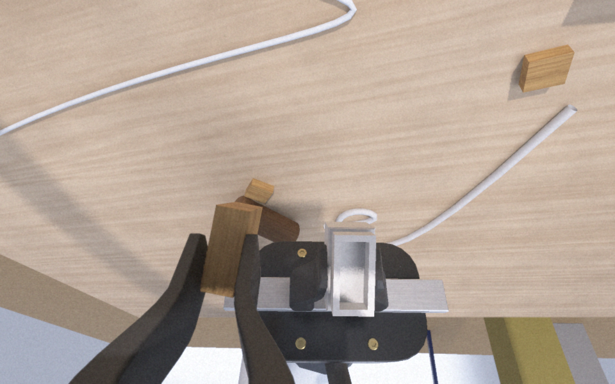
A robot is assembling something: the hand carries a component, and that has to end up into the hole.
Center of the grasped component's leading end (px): (242, 238)
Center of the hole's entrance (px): (354, 275)
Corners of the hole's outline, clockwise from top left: (341, 241), (369, 242), (367, 309), (339, 309)
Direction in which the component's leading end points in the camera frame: [0.01, 0.00, 1.00]
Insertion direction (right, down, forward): [-0.02, -0.03, 1.00]
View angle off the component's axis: 15 deg
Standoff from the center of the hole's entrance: 4.2 mm
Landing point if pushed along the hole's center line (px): (244, 236)
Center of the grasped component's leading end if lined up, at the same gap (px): (356, 279)
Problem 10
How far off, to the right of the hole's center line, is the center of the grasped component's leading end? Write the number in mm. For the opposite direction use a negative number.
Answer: -36.1
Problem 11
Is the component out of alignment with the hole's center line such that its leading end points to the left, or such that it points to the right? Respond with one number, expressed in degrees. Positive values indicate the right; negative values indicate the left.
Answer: +1
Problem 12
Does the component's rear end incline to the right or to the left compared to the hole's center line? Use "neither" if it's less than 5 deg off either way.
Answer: neither
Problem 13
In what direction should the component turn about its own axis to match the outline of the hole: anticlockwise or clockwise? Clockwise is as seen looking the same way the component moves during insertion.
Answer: Anticlockwise
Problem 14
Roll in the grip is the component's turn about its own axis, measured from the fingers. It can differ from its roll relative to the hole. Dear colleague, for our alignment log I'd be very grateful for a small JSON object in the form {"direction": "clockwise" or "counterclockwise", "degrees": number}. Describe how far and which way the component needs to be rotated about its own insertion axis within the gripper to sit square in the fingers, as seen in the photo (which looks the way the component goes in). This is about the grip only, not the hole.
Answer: {"direction": "counterclockwise", "degrees": 10}
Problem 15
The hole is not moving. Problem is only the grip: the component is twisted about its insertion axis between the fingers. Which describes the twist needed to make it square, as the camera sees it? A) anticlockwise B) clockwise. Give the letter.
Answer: A
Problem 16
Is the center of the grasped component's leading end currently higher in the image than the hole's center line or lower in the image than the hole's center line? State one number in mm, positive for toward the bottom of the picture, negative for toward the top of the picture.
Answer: -13.4
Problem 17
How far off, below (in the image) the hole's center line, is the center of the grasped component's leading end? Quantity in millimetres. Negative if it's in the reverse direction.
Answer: -13.4
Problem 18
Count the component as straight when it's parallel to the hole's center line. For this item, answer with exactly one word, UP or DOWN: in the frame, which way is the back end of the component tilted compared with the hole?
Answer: UP
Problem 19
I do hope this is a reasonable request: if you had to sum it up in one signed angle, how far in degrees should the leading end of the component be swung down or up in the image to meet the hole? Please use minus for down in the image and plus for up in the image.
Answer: +2°
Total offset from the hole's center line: 38.5 mm
